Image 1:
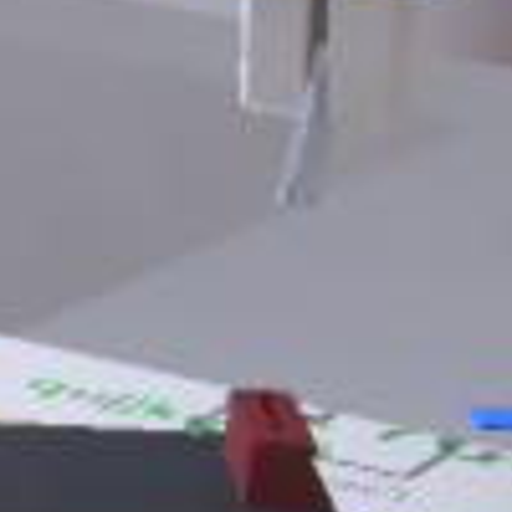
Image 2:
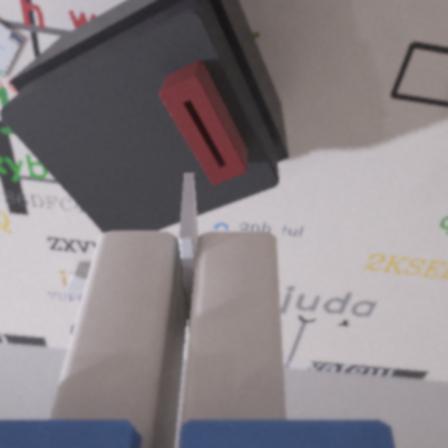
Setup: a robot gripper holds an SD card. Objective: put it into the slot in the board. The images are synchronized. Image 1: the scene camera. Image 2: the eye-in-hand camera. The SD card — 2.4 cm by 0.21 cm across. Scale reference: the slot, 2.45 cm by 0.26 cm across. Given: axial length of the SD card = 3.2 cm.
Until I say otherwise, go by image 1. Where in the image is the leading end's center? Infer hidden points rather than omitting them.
(294, 206)

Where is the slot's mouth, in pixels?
(272, 414)

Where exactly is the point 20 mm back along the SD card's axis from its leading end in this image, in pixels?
(321, 108)

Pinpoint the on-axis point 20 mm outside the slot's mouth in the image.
(282, 319)

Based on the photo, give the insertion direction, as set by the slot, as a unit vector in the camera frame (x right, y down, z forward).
[-0.10, 0.96, 0.25]

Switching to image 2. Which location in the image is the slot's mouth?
(205, 135)

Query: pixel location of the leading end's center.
(192, 221)

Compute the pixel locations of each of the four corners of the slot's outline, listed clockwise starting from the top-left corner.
(182, 102), (190, 99), (226, 165), (219, 168)

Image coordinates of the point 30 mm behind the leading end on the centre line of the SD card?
(191, 294)

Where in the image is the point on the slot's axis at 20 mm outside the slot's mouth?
(200, 169)

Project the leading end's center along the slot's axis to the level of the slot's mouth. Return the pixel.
(206, 136)

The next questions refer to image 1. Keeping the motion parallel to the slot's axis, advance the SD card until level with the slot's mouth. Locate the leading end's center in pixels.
(273, 415)

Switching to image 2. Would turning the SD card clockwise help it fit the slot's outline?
No.

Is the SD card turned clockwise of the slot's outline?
Yes.

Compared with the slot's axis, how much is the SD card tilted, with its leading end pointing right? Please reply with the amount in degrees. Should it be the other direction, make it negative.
-3

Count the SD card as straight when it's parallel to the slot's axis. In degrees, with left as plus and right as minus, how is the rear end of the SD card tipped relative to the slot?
-3°

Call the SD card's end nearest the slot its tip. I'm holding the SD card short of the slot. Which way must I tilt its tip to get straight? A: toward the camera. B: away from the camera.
A

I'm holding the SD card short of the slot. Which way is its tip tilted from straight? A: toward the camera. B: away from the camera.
B

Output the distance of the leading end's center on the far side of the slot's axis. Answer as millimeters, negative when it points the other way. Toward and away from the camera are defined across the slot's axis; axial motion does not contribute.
0

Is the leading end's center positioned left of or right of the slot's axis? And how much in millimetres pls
0 mm

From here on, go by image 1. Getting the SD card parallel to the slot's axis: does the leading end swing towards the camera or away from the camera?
Away

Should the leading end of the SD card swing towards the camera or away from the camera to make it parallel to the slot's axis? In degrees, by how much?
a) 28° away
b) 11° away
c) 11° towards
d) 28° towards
b
